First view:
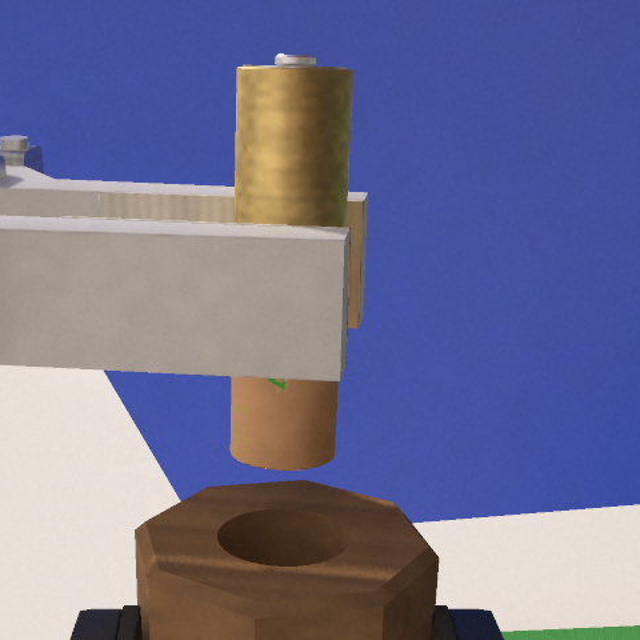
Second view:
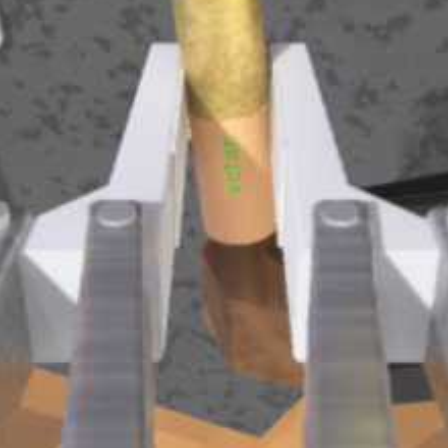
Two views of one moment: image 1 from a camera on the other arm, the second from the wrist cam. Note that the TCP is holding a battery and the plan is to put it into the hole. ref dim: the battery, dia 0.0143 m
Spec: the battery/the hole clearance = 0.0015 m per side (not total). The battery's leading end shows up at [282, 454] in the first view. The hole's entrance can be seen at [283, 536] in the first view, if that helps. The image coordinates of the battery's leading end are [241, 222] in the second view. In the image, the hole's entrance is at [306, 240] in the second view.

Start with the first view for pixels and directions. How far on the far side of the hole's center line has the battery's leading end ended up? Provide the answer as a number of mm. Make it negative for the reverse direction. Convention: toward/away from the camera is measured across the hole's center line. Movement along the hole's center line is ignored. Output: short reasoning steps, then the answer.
The first view: tip at [282, 454], hole at [283, 536]
The second view: tip at [241, 222], hole at [306, 240]
Let g be the gap along the axis, d the offset away from the first view's camera, and s the offset to the right in the first view
s ≈ -0.4 mm
In the first view it looks 11.1 mm out along the axis: 0.9 g + 0.43 d = 11.1
In the second view it looks -12.0 mm across the axis (right is positive): -0.97 d - 0.23 s = -12.0
Solving: g = 6.4 mm, d = 12.5 mm
Final answer: 12.5

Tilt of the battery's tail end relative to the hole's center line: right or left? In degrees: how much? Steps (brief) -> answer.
Tip at [282, 454]
50 mm back along its center line: [295, 66]
If it were straight, that would be at [290, 66]
The difference has a component of 4.9 px right
At about 8.28 px/mm, that's 4.9 / 8.28 = 0.6 mm
Its tail end leans asin(0.6 / 50) = 1° that way, so its tip points left
Final answer: Right, 1 degree

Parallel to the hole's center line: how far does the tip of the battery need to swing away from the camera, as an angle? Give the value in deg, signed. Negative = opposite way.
3
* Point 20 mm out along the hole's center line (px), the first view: [287, 388]
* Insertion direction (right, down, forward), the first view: [-0.01, 0.92, 0.39]
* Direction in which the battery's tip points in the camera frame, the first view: [-0.02, 0.94, 0.34]
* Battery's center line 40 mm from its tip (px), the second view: [219, 25]
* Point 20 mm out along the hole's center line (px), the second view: [305, 151]
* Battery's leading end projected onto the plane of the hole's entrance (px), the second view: [243, 250]
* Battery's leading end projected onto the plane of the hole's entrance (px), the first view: [281, 497]

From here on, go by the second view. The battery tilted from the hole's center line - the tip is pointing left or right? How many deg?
Right, 3 degrees

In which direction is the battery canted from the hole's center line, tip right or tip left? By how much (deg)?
Right, 3 degrees

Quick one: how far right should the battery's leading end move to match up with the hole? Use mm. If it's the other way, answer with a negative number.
12.1
